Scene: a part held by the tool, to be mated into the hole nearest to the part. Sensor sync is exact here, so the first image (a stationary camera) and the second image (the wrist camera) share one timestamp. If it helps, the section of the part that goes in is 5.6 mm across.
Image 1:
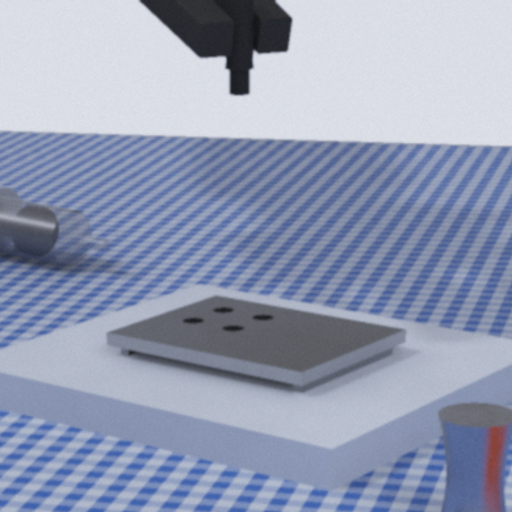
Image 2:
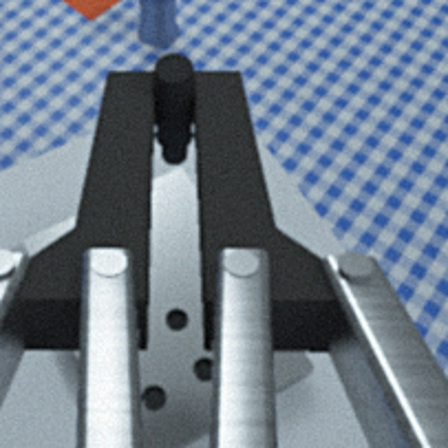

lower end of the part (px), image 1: (239,94)
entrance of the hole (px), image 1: (233,328)
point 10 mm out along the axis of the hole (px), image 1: (233,293)
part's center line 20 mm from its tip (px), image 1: (239,17)
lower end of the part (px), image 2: (174,155)
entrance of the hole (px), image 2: (176,319)
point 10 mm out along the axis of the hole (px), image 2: (176,301)
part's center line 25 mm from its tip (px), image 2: (173,74)
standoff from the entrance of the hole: 65.5 mm
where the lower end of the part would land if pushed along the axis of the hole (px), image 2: (175,304)
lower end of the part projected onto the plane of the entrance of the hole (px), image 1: (240,331)

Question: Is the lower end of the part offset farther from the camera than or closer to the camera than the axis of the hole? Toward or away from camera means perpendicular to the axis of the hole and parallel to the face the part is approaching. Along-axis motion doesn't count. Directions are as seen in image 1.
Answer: closer

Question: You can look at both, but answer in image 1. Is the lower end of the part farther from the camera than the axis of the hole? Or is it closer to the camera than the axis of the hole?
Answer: closer

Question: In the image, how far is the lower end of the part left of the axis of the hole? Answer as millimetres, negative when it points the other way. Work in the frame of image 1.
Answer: -2.0

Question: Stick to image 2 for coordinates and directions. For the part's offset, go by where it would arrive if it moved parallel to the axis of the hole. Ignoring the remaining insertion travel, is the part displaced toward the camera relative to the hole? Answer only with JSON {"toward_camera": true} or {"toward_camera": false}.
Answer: {"toward_camera": false}
